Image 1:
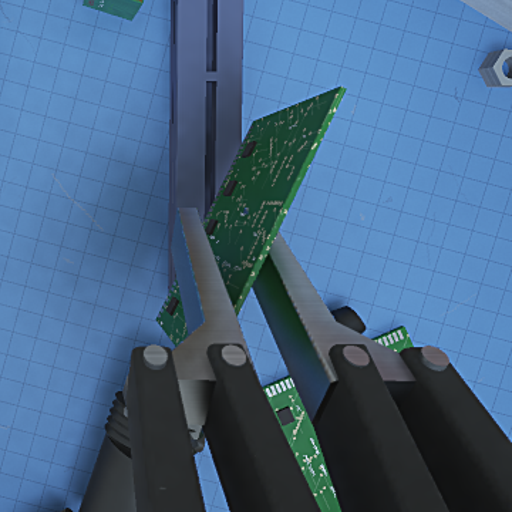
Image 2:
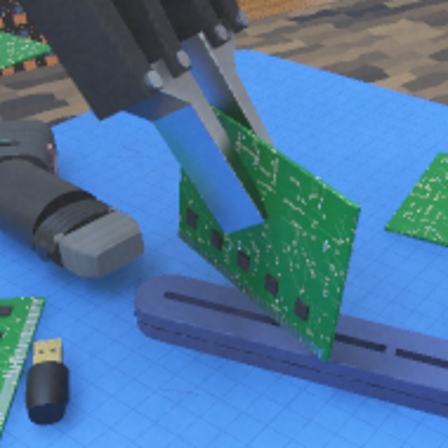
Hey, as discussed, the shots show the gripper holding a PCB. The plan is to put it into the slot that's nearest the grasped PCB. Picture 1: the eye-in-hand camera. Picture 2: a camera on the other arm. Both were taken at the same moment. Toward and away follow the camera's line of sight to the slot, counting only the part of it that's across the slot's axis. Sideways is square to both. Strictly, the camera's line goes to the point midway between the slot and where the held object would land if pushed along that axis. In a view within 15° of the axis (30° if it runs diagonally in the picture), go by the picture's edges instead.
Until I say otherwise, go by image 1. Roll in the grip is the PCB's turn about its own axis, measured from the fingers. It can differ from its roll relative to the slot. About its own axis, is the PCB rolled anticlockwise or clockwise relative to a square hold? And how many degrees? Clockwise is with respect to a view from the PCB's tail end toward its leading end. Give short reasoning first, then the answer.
Across its leading end, its midline runs from (159, 316) to (252, 126)
Square in the fingers, that would run from (209, 328) to (204, 115)
So it's rolled about 27° clockwise
Answer: Clockwise, 27°
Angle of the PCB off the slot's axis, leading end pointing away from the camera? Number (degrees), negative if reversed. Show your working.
Leading end at (206, 220)
50 mm back along its center line: (263, 229)
If it were straight, that would be at (265, 253)
The difference has a component of 11.8 px nearer to the camera
At about 4.01 px/mm, that's 11.8 / 4.01 = 2.9 mm
Its tail end leans asin(2.9 / 50) = 3° that way, so its leading end points further from the camera
Answer: +3
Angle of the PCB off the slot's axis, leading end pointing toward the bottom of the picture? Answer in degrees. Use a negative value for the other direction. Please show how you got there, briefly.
Leading end at (206, 220)
50 mm back along its center line: (263, 229)
If it were straight, that would be at (265, 253)
The difference has a component of 20.9 px toward the top of the picture
At about 4.03 px/mm, that's 20.9 / 4.03 = 5.2 mm
Its tail end leans asin(5.2 / 50) = 6° that way, so its leading end points toward the bottom of the picture
Answer: +6
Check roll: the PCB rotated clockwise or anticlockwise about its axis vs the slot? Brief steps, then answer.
Across its leading end, its midline runs from (159, 316) to (252, 126)
Matched to the slot, that would run from (209, 328) to (204, 115)
So it's rolled about 27° clockwise
Answer: Clockwise
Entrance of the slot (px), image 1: (209, 191)
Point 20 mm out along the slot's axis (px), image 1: (228, 198)
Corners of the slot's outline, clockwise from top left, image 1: (206, 80), (216, 80), (213, 300), (203, 300)
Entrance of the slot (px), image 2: (270, 320)
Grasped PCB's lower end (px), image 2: (248, 294)
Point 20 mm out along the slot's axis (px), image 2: (269, 271)
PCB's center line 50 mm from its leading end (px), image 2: (261, 163)
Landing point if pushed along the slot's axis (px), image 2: (248, 309)
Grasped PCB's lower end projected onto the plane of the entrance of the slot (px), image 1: (201, 217)
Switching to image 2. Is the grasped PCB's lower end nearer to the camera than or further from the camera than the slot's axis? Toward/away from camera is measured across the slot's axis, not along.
Further
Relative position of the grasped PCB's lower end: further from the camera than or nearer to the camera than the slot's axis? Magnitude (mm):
Further, 6.4 mm
